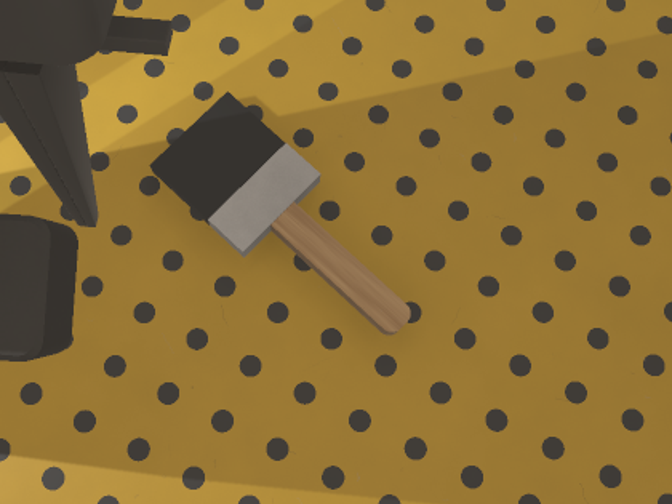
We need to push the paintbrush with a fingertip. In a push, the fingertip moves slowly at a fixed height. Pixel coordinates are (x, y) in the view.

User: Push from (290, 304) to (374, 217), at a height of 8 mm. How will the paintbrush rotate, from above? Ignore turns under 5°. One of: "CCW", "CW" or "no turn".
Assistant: CCW
